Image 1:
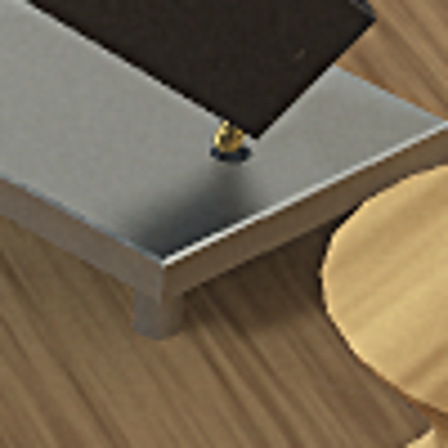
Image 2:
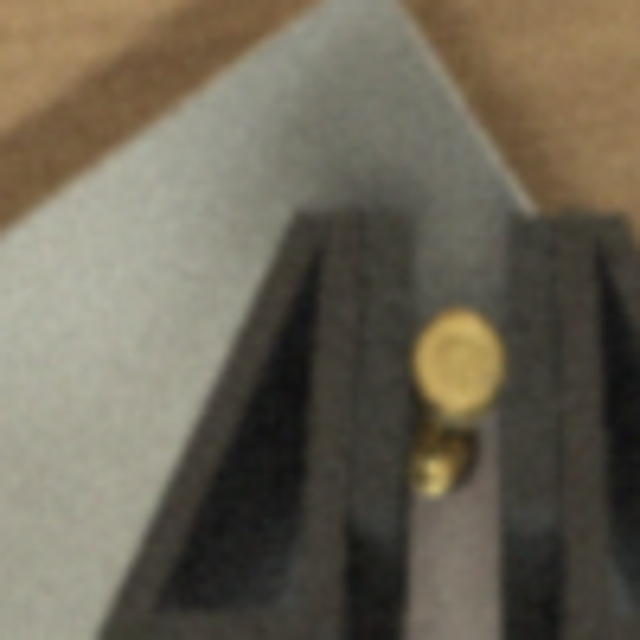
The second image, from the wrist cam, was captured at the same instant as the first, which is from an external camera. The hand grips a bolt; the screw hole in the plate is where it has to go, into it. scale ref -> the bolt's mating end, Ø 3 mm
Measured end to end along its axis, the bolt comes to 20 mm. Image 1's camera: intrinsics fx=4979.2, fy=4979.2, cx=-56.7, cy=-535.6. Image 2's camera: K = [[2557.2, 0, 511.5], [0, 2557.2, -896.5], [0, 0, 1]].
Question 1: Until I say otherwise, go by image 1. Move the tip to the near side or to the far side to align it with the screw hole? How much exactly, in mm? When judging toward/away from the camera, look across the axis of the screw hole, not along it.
near side, 0.3 mm

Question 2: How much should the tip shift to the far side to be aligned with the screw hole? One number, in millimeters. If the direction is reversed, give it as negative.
-0.3

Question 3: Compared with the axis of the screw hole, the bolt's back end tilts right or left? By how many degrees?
Can't tell exactly from this view: probably between 11 deg right and 53 deg right. I'd look again from closer, or from another side.

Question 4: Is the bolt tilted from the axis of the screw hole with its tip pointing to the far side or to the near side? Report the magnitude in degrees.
Hard to tell from this view: probably between 20 deg to the near side and 21 deg to the far side. A closer look or another angle would help.
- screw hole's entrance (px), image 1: [231, 152]
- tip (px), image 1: [224, 145]
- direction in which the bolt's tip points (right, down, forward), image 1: [-0.36, 0.86, 0.37]
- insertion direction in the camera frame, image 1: [-0.03, 0.93, 0.37]
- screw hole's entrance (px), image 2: [440, 448]
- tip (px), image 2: [431, 462]
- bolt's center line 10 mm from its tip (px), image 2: [445, 414]
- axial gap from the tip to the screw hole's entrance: 0.6 mm
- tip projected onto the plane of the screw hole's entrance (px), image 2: [431, 461]
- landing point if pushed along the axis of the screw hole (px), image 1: [224, 150]

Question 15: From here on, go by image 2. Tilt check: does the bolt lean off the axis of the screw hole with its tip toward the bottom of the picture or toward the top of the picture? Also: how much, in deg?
down, 19 deg

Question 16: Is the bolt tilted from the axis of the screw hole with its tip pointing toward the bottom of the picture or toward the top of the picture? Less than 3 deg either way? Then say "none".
down
